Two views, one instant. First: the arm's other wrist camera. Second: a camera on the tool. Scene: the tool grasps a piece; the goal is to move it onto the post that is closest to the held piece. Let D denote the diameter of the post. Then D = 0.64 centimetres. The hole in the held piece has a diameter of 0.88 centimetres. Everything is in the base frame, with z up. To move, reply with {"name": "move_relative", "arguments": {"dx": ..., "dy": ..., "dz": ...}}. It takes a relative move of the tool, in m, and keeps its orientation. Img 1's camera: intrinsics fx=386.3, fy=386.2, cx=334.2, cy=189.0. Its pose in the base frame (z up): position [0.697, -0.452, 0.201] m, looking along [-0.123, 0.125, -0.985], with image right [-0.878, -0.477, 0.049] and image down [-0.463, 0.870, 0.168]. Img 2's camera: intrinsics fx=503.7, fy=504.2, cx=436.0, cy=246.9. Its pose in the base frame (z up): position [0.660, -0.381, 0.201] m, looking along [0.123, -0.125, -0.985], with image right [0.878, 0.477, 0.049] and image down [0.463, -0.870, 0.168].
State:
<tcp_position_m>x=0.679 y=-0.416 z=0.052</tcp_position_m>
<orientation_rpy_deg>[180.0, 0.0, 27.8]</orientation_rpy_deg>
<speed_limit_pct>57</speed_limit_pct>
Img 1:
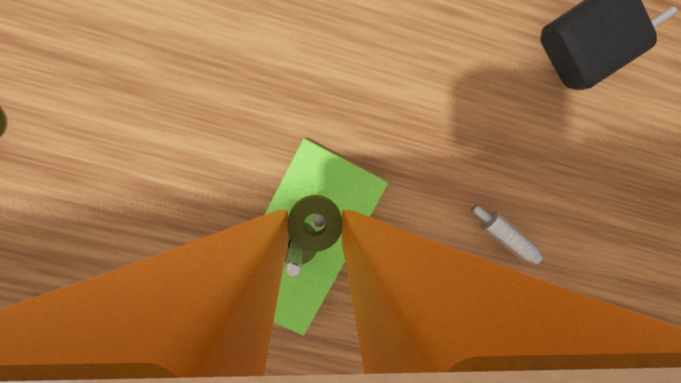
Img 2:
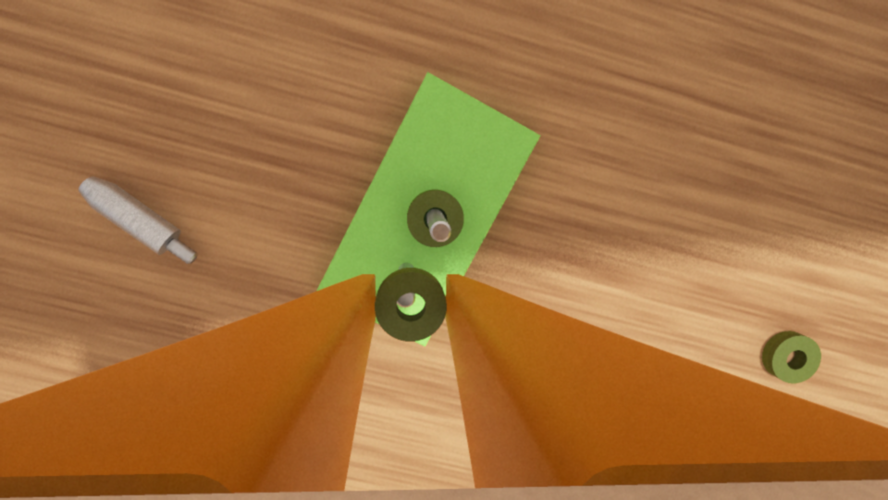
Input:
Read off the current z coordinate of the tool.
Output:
0.052
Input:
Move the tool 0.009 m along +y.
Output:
{"name": "move_relative", "arguments": {"dx": 0.000, "dy": 0.009, "dz": 0.000}}
